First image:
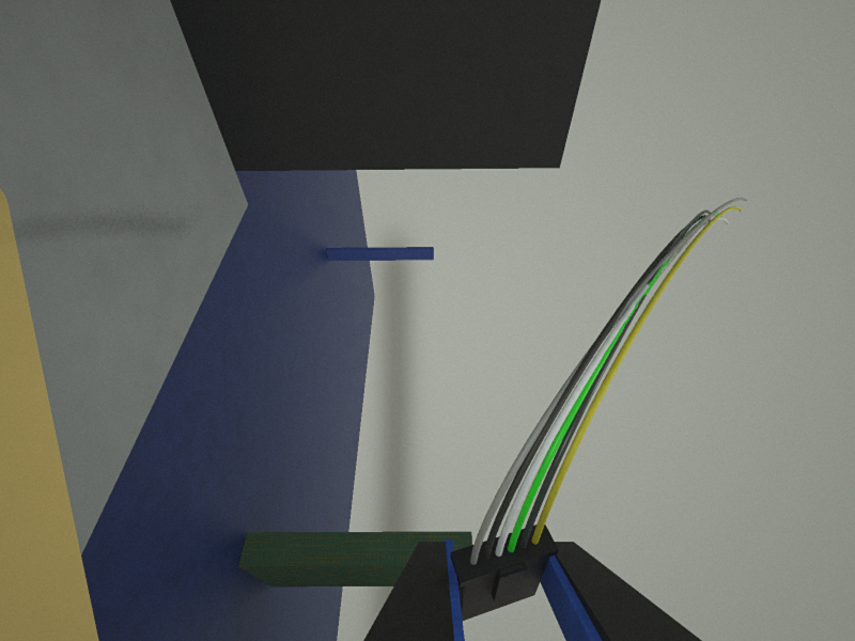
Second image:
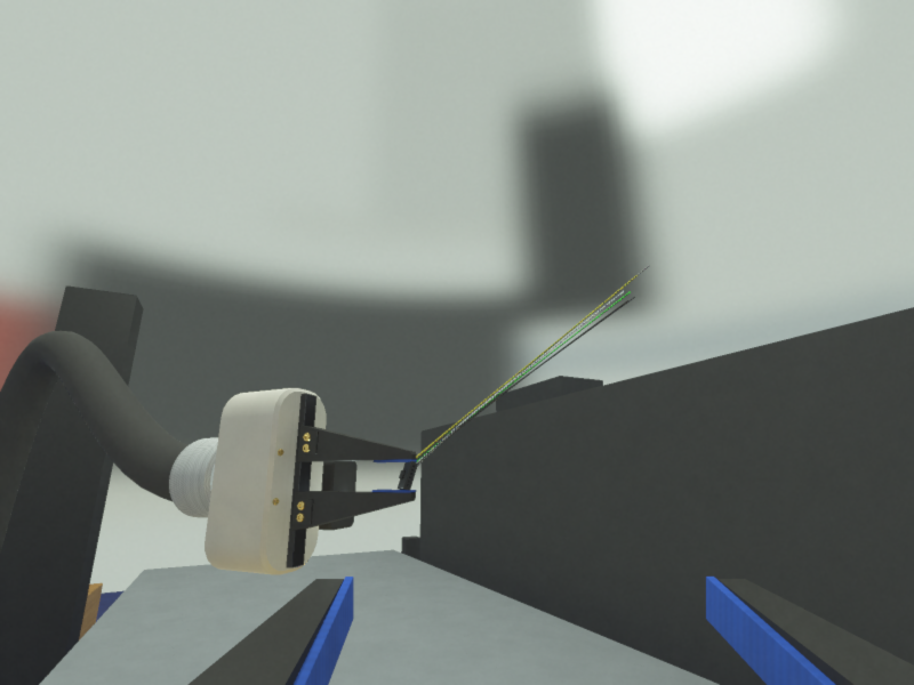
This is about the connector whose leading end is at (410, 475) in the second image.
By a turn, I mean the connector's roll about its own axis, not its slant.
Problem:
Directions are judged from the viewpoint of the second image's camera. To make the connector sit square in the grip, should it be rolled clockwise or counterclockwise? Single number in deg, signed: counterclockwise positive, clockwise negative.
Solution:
17
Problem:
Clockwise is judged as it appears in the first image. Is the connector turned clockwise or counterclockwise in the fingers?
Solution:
Counterclockwise
